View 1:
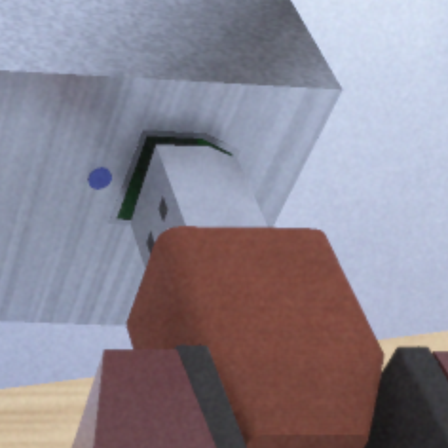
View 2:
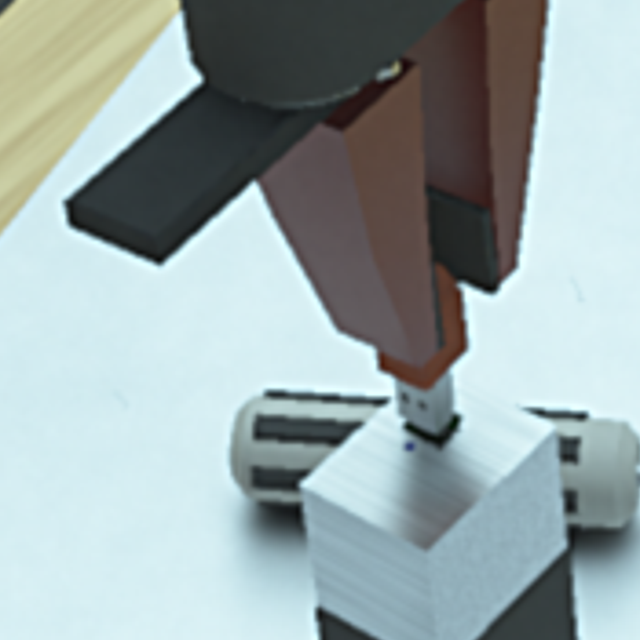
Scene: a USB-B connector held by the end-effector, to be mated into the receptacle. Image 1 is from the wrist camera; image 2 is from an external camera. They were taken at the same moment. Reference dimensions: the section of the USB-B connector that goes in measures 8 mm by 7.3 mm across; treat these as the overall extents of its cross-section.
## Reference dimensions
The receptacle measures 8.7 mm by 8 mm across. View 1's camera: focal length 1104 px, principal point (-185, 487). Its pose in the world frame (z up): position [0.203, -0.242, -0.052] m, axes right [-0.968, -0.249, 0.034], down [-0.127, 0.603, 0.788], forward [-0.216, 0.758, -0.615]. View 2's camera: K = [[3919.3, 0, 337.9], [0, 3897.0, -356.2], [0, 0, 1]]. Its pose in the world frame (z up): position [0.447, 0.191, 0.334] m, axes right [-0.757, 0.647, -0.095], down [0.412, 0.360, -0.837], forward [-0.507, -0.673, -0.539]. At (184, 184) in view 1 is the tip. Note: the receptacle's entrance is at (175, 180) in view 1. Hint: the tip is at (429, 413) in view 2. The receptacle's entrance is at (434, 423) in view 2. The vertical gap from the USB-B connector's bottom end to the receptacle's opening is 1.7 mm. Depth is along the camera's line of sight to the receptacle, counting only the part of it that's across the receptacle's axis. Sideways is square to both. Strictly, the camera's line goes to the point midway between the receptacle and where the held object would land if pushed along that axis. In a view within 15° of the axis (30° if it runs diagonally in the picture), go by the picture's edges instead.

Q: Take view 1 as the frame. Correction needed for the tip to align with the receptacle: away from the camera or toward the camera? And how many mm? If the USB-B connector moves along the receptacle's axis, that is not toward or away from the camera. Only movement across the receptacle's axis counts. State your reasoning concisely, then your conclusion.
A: View 1: tip at (184, 184), receptacle at (175, 180)
View 2: tip at (429, 413), receptacle at (434, 423)
Let g be the gap along the axis, d the offset away from view 1's camera, and s the offset to the right in view 1
s ≈ 0.5 mm
In view 1 it looks 0.6 mm out along the axis: 0.65 g + 0.76 d = 0.6
In view 2 it looks -0.7 mm across the axis (right is positive): 0.99 d + 0.15 s = -0.7
Solving: g = 1.8 mm, d = -0.8 mm
Final answer: 0.8 mm away
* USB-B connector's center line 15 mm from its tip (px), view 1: (230, 304)
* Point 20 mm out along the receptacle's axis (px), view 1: (237, 343)
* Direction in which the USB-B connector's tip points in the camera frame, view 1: [-0.03, -0.79, 0.62]
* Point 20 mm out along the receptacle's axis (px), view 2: (425, 334)
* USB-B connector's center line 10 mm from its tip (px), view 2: (424, 369)
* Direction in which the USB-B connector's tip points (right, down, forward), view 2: [0.09, 0.84, 0.54]
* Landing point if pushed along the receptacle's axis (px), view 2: (430, 420)
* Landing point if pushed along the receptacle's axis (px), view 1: (179, 171)
